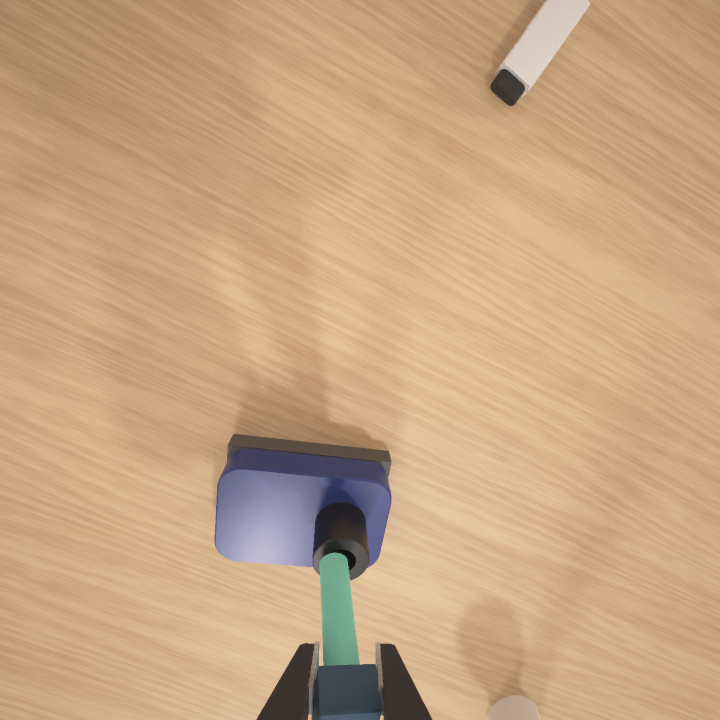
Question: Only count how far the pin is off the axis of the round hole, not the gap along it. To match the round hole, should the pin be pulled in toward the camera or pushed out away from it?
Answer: Pushed out
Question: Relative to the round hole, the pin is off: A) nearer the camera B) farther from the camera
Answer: A
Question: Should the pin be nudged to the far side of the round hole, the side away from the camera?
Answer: Yes
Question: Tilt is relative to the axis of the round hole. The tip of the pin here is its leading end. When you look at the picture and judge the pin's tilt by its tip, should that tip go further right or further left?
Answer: The tip should go further right.
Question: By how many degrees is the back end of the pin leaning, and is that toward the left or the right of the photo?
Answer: 4°, toward the right.
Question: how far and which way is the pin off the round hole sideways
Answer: 3 mm left
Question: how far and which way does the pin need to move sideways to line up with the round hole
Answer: 3 mm right
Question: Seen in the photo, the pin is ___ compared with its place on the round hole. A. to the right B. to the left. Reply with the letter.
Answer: B
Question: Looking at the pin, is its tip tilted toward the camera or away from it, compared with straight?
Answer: toward
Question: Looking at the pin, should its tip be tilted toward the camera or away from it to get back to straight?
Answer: away
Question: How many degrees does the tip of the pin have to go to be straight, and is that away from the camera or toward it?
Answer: 2°, away from the camera
